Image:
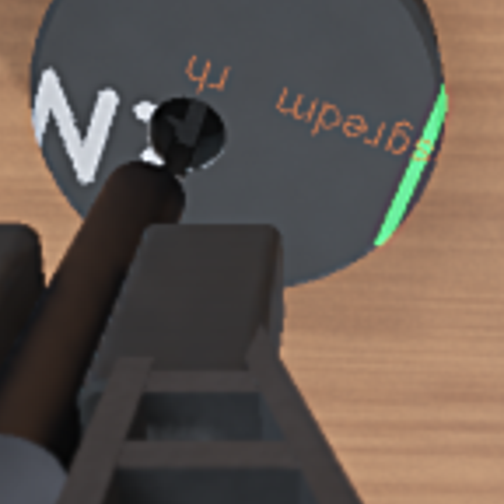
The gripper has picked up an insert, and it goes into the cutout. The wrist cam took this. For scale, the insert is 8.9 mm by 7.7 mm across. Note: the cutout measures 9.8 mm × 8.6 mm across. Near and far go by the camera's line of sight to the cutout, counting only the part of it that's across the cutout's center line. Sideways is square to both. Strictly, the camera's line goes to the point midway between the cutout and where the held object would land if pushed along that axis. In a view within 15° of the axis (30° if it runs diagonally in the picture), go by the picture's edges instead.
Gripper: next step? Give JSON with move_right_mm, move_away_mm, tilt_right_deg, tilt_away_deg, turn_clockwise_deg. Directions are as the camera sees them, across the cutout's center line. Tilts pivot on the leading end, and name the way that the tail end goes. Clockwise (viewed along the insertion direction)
{"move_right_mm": 1.3, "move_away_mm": 0.5, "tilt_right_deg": 1, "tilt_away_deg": -1, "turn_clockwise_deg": 21}
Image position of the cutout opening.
(186, 134)
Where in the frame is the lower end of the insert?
(144, 197)
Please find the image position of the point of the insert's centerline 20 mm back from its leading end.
(88, 315)
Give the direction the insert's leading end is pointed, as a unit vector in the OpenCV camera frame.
[0.05, -0.39, 0.92]
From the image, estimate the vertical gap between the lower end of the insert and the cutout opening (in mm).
17.8
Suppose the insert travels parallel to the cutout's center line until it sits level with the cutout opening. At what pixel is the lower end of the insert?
(176, 125)
